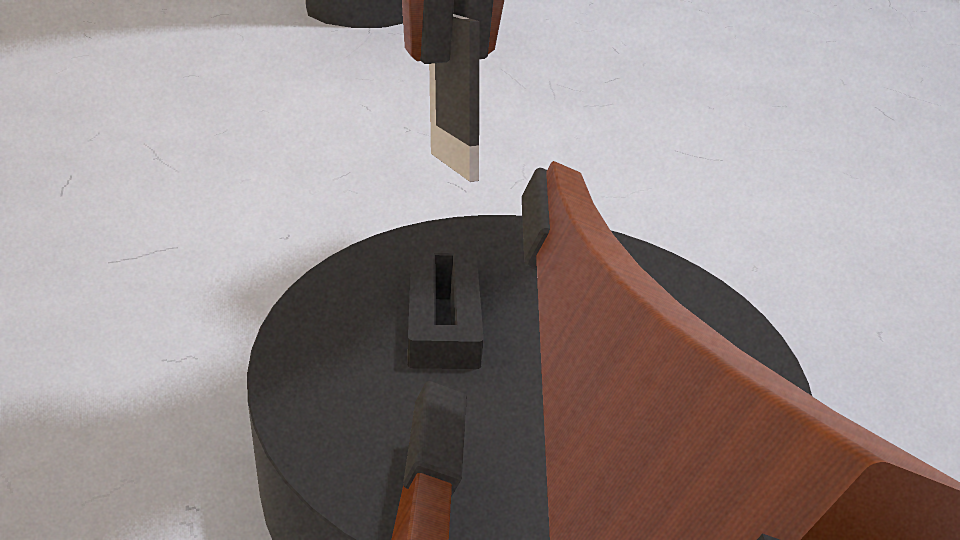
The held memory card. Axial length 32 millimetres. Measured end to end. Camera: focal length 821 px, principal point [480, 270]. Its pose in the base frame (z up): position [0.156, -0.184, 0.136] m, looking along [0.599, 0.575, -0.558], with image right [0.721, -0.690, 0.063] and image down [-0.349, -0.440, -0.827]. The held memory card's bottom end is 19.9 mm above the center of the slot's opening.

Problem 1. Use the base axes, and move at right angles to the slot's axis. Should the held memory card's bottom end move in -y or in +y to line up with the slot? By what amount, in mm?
12.1 mm -y

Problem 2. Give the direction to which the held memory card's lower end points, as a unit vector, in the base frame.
[-0.09, -0.18, -0.98]
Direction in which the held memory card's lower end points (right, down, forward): [0.00, 0.92, 0.39]
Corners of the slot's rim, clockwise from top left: [435, 253], [452, 254], [455, 324], [435, 323]

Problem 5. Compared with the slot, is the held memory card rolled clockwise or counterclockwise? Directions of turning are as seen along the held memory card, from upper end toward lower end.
Counterclockwise

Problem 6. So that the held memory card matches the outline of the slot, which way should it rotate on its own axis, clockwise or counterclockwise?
Clockwise

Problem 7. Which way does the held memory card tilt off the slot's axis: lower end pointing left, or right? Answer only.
Right

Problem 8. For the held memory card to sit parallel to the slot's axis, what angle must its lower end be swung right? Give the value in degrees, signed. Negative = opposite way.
-3
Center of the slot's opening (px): [444, 286]
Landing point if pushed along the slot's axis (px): [449, 244]
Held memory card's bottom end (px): [453, 167]

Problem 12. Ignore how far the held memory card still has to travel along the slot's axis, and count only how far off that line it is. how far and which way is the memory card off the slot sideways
0.6 mm right

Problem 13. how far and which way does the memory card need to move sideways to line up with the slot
0.6 mm left

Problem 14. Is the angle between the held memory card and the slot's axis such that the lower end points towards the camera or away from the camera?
Towards

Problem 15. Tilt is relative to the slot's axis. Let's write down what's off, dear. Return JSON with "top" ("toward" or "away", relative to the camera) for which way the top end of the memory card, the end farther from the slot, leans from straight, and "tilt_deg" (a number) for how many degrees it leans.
{"top": "away", "tilt_deg": 11}
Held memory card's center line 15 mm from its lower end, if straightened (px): [456, 102]

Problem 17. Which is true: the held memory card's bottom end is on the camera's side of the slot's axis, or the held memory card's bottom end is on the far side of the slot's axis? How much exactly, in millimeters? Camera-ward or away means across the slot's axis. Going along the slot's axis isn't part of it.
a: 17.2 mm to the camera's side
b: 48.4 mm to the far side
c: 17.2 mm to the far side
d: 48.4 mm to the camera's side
c

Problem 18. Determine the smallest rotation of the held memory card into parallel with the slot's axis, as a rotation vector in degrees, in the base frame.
[10, -5, 0]
